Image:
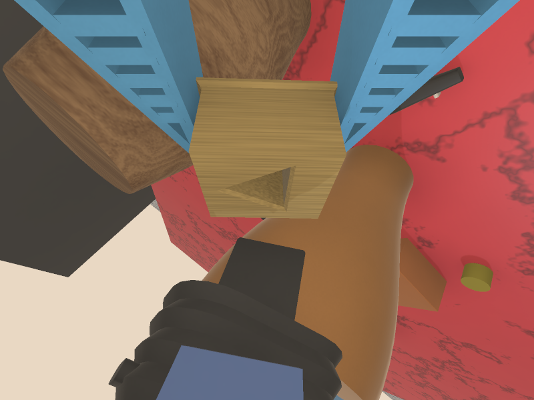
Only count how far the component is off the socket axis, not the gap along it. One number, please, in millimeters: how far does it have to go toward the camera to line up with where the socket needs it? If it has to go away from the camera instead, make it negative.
+11 mm
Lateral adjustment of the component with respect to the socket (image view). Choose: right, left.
Left
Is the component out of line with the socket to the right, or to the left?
right
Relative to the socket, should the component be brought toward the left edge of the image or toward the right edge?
It should be brought toward the left edge.
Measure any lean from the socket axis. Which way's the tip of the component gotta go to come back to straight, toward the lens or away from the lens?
Toward
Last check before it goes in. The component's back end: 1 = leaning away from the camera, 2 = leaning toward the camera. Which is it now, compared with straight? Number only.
2
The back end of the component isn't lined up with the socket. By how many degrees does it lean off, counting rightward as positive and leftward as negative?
-14°
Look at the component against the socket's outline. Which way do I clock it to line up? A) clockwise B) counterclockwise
B
